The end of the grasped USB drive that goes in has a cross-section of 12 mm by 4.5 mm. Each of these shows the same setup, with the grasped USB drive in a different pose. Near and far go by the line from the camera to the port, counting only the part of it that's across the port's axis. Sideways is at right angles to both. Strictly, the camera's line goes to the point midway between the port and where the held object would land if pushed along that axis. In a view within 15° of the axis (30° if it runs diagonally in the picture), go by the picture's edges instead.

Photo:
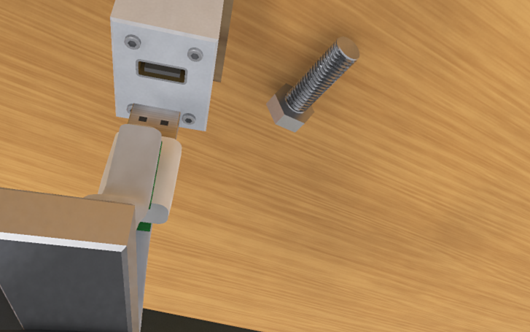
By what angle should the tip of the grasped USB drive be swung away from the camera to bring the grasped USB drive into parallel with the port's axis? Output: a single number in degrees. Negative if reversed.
-6
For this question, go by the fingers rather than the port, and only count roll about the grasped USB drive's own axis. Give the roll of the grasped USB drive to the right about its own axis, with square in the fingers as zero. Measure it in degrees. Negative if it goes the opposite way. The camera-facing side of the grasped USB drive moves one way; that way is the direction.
0
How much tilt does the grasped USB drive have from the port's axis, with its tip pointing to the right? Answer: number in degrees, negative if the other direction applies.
+2
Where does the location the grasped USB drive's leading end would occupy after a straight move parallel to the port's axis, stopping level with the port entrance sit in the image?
(164, 76)

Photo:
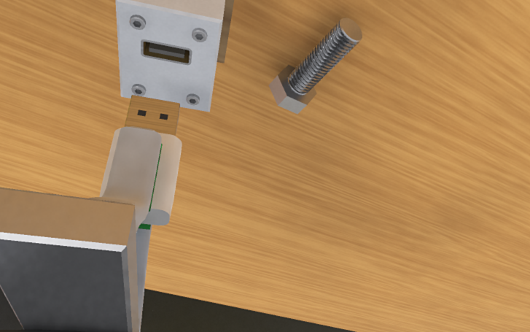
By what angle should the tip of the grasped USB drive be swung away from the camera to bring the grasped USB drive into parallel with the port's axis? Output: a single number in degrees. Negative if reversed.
0
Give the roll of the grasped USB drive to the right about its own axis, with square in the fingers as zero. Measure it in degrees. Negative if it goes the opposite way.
0
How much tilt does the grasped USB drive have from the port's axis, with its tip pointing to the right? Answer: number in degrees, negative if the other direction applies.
0
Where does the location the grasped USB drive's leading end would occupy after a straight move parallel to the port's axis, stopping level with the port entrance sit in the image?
(166, 52)

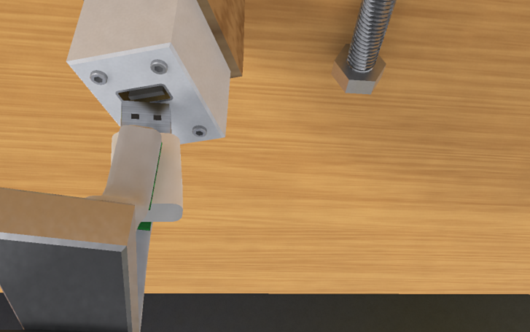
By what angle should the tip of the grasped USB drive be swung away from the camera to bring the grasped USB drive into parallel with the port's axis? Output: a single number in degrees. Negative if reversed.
-7
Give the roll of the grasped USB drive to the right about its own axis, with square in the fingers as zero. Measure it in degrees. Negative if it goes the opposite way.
+1
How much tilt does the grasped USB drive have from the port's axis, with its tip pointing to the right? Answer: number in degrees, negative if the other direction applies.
-7
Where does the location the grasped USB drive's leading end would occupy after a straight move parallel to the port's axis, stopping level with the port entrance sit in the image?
(147, 102)

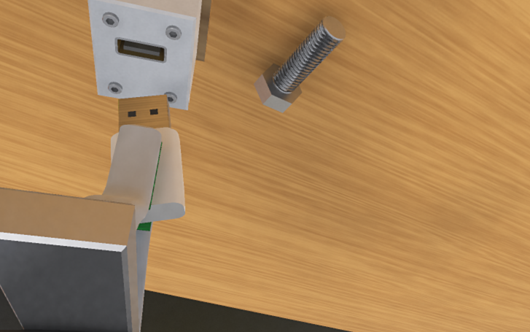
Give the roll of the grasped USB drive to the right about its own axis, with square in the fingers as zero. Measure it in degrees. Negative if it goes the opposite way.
-11
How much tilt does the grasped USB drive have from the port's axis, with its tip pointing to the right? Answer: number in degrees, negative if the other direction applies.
-11
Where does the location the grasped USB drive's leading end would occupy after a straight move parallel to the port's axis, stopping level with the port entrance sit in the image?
(155, 49)

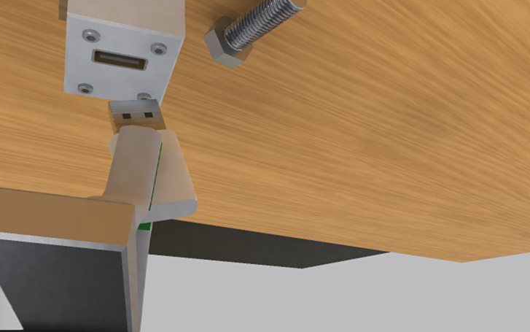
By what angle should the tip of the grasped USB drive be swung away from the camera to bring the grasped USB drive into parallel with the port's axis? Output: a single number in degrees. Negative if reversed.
-16
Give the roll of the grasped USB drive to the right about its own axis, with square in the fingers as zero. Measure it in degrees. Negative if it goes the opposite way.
+4
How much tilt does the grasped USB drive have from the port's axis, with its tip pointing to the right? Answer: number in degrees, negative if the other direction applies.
-13
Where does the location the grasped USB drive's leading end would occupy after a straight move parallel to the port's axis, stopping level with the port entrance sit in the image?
(133, 61)

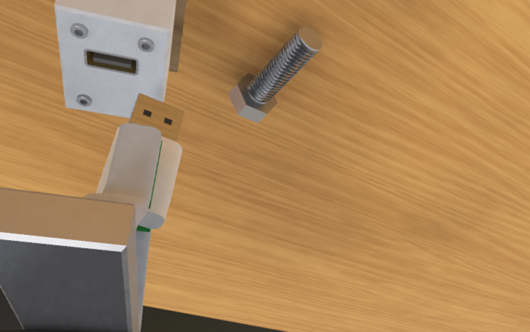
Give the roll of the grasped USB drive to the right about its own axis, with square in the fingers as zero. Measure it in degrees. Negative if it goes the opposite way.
+15
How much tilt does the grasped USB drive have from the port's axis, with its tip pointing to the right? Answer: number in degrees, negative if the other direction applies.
+5
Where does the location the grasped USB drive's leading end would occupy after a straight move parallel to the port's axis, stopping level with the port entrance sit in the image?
(165, 70)

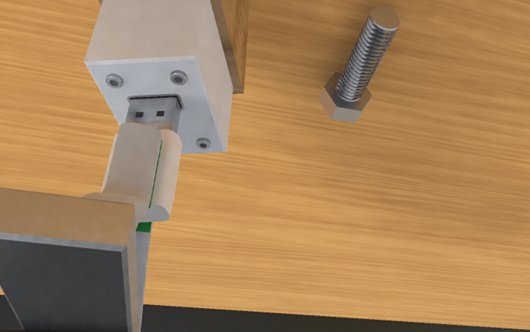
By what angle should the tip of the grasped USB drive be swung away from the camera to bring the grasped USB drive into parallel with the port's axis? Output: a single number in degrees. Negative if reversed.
0
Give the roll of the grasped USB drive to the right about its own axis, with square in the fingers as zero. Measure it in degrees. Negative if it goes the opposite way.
-19
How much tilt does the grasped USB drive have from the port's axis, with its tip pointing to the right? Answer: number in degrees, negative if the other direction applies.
0
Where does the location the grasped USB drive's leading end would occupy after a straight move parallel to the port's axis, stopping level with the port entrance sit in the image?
(156, 103)

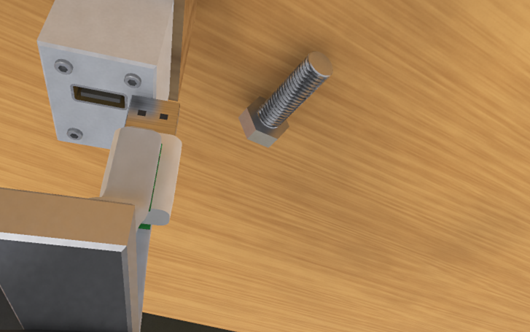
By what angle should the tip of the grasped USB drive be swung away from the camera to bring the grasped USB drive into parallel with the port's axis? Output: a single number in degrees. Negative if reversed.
0
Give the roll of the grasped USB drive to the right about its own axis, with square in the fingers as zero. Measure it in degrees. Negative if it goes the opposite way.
0
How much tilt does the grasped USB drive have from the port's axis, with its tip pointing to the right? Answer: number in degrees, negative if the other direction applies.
-2
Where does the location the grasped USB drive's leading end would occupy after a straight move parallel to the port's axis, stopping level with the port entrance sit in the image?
(156, 101)
